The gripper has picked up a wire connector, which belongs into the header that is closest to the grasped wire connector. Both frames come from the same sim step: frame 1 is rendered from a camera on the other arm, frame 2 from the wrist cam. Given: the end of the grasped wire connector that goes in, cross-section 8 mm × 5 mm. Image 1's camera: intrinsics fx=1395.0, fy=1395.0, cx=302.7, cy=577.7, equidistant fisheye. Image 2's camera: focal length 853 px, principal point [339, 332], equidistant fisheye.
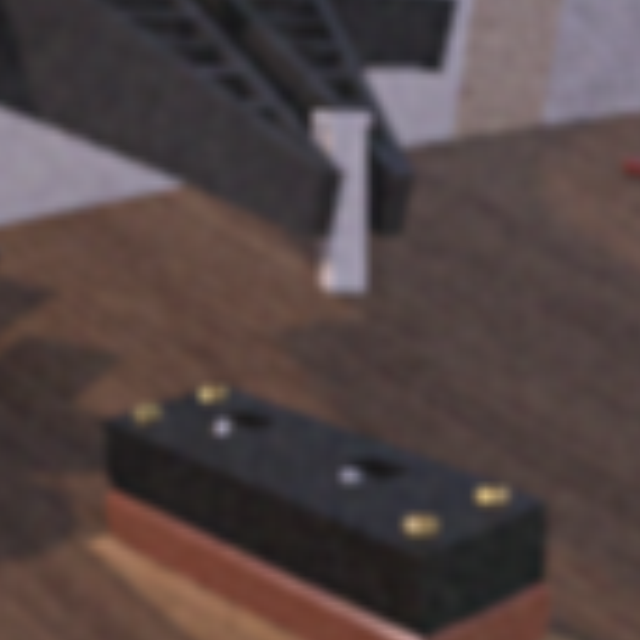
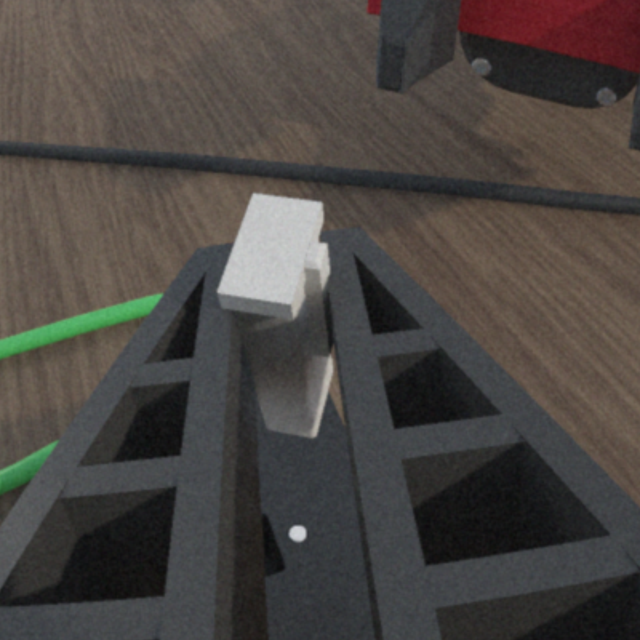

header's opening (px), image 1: [377, 467]
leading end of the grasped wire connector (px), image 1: [343, 289]
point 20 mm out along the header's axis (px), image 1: [374, 338]
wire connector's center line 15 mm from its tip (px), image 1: [343, 181]
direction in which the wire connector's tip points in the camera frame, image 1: [0.00, 0.96, 0.29]
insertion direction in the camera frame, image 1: [0.04, 0.90, 0.44]
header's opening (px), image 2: [255, 546]
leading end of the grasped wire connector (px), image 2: [300, 398]
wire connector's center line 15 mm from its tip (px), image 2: [284, 315]
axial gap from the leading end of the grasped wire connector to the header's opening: 28.4 mm
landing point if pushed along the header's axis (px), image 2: [299, 529]
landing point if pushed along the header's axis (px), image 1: [349, 480]
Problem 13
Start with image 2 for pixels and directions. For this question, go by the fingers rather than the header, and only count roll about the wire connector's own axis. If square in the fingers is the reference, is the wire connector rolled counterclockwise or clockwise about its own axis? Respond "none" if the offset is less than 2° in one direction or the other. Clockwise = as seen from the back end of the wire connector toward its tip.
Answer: clockwise
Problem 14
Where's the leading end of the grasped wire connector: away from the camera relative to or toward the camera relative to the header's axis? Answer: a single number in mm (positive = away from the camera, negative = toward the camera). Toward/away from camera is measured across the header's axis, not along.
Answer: 2.2
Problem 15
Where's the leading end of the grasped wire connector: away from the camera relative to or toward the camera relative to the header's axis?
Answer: away
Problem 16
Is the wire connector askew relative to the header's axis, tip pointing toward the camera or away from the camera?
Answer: away
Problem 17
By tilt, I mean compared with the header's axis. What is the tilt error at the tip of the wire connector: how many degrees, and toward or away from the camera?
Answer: 8° away from the camera
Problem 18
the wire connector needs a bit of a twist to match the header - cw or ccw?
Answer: ccw
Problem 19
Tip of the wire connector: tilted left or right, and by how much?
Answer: Right by 6°
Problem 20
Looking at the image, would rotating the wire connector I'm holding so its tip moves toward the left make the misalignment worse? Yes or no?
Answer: No
